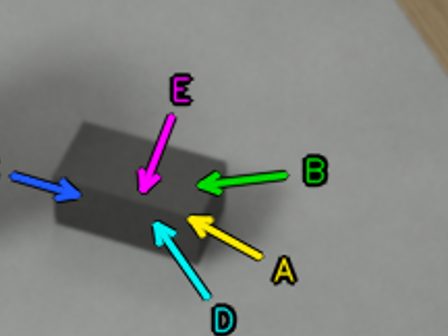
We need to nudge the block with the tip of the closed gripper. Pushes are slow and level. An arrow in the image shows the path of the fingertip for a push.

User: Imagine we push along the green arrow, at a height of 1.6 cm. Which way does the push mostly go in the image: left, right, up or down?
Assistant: left

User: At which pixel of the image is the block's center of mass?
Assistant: (140, 192)

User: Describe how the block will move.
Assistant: It slides along with almost no turn.
